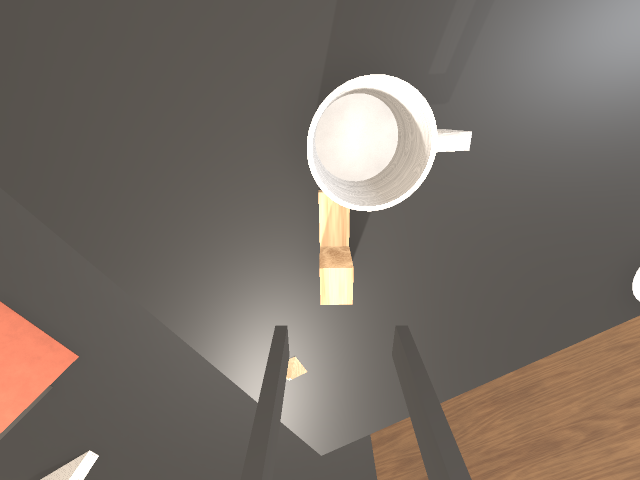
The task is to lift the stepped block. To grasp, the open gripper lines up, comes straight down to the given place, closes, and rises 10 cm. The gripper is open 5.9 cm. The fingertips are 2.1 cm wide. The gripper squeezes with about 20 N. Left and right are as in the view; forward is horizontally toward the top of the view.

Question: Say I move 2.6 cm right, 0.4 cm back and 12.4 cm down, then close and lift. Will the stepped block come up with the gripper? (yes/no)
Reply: no

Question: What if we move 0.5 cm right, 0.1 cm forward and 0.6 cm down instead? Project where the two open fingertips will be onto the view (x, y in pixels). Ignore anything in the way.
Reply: (297, 331) and (398, 330)

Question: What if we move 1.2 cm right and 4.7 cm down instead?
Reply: (312, 291) and (394, 291)
